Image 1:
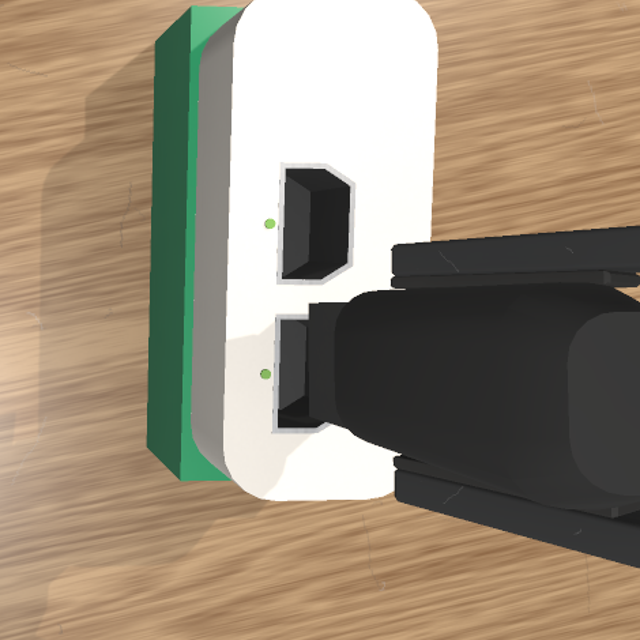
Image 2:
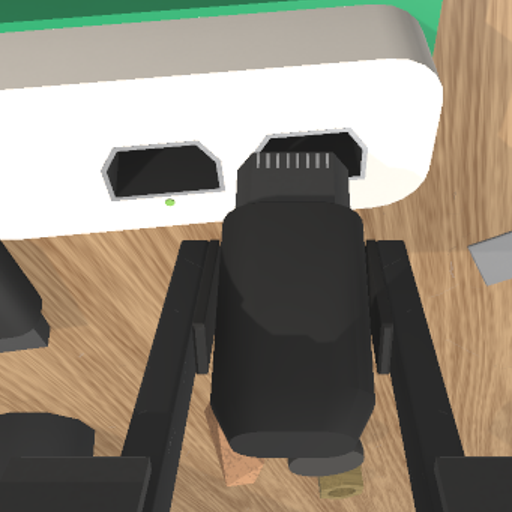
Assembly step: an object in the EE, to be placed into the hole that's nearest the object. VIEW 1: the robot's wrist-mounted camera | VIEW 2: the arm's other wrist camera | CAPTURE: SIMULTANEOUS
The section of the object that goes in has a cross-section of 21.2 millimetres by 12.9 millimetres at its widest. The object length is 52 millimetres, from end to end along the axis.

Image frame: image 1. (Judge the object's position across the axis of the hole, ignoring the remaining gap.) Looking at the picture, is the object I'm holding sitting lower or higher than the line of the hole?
higher
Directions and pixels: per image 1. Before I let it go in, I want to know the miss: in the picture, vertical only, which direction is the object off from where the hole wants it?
Up
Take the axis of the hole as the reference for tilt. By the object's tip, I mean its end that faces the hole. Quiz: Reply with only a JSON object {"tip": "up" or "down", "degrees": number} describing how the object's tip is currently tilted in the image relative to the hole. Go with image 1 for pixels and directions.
{"tip": "down", "degrees": 4.4}
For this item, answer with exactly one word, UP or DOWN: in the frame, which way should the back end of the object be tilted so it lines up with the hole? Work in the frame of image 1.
DOWN
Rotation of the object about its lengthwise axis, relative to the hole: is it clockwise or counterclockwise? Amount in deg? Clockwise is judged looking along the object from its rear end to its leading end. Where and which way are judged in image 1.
Clockwise, 1.0°
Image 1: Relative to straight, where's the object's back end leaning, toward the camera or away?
It's leaning toward the camera.
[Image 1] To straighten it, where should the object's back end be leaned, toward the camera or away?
It should be leaned away from the camera.
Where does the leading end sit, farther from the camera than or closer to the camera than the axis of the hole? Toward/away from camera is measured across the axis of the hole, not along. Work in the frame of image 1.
Farther
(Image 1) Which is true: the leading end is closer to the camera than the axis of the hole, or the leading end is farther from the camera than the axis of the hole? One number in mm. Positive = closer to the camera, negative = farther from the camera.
-1
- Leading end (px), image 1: (342, 360)
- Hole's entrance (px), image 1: (311, 373)
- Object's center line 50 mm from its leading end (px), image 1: (611, 399)
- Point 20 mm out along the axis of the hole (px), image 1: (382, 399)
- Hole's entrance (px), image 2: (309, 158)
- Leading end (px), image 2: (292, 172)
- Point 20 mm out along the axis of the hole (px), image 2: (321, 237)
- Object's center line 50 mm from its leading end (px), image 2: (292, 429)
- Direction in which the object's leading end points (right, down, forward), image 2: [0.00, -0.83, 0.55]
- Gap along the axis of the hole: 6 mm
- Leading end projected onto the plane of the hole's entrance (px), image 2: (289, 151)
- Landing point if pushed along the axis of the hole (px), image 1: (323, 354)
